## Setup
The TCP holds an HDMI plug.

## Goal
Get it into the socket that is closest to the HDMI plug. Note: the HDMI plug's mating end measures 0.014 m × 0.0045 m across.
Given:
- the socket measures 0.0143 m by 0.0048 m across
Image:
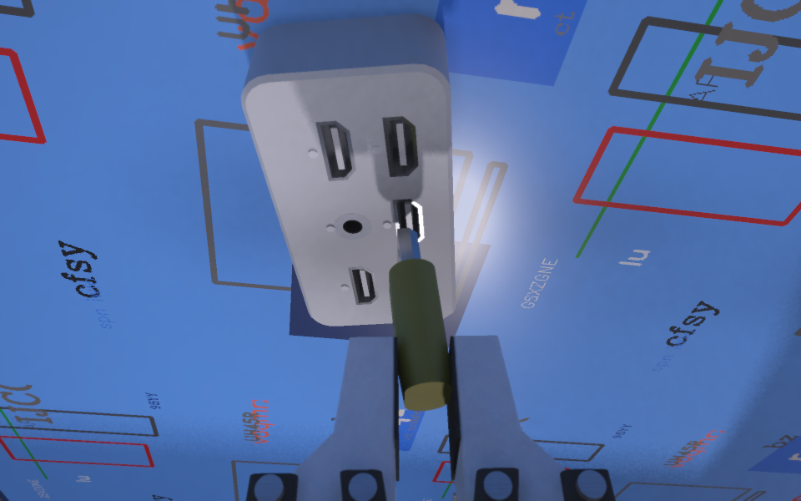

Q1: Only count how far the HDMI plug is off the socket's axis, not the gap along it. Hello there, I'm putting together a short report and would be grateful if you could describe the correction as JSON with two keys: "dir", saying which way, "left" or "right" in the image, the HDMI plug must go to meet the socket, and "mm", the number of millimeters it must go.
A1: {"dir": "right", "mm": 0.6}

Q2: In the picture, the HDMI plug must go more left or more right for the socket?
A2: More right

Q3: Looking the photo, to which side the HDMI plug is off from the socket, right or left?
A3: Left

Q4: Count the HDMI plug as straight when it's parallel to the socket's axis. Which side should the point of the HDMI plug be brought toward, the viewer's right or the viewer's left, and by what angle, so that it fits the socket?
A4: The viewer's right, 6°

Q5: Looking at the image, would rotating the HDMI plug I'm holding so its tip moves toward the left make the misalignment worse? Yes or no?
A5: Yes

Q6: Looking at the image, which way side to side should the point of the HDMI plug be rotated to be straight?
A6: Right

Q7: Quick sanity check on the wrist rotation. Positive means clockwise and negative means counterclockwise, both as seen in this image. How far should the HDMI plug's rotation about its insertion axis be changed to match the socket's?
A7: -4°

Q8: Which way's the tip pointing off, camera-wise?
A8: Toward the camera.

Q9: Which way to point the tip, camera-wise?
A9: Away from the camera.

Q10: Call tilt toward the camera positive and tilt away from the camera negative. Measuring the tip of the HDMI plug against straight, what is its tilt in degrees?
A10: +9°
